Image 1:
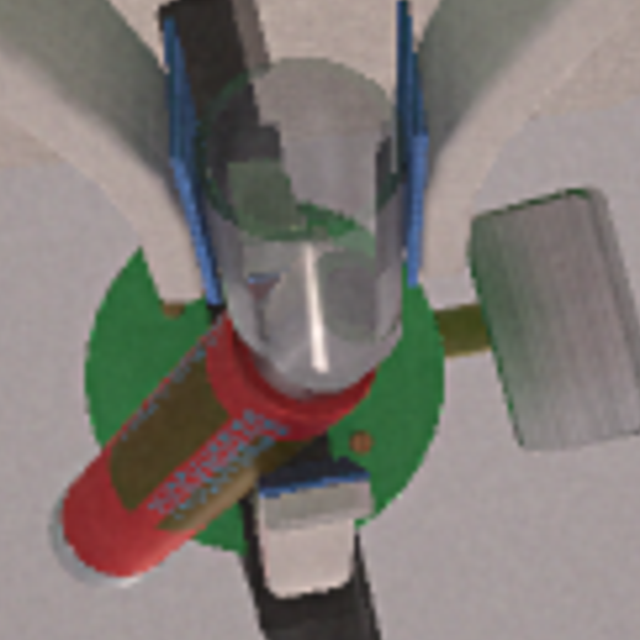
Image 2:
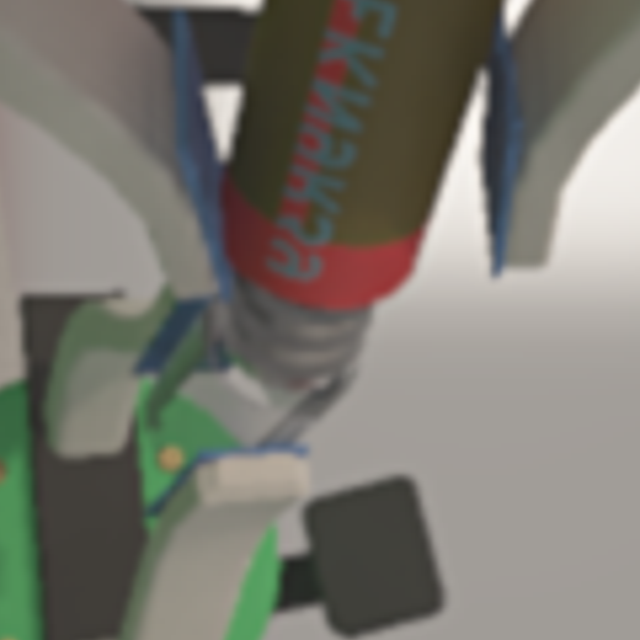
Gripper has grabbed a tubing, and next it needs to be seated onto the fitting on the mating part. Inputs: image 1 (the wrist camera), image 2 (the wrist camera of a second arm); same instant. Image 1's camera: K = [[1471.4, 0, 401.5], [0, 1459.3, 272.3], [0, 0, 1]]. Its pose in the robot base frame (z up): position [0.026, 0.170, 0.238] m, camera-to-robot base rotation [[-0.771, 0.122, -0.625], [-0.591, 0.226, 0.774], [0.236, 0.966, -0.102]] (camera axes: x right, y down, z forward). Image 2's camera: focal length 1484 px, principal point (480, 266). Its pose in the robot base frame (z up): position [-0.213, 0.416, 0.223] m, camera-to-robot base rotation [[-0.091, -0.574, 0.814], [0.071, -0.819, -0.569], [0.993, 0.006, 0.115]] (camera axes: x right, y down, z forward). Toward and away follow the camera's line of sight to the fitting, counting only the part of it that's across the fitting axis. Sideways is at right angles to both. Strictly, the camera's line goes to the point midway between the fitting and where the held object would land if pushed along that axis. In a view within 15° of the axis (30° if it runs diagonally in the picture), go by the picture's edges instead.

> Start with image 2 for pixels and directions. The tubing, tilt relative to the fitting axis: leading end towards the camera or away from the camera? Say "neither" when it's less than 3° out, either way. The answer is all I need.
Towards

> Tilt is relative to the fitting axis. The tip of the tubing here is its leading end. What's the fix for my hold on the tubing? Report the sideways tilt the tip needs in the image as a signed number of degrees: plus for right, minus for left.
-11°

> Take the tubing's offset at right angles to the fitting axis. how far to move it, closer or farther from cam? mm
closer, 10.7 mm

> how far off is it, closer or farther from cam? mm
farther, 10.7 mm
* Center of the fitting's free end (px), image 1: (355, 295)
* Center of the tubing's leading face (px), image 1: (314, 289)
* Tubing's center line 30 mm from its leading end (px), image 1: (301, 165)
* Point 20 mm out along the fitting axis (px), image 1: (427, 227)
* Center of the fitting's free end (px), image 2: (284, 347)
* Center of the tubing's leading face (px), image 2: (283, 341)
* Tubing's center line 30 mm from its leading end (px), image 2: (221, 412)
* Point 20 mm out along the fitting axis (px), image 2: (252, 462)
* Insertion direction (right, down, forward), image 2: [0.28, -0.72, -0.64]
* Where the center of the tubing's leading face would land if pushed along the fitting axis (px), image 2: (299, 284)
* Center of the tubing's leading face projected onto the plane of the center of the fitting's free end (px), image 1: (283, 321)
